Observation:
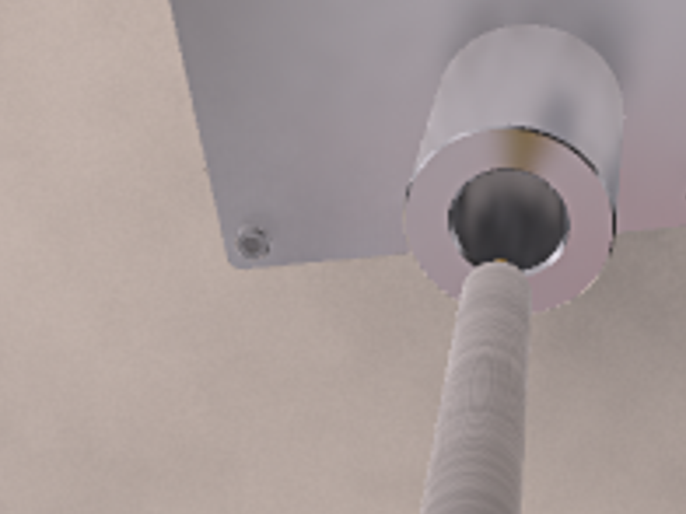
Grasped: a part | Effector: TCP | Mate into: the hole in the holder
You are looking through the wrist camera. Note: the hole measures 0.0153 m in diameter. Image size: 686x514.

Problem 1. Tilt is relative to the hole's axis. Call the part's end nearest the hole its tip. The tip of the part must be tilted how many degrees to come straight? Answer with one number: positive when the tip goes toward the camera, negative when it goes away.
+16.0°
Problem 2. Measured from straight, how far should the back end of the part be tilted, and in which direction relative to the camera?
16.0°, away from the camera
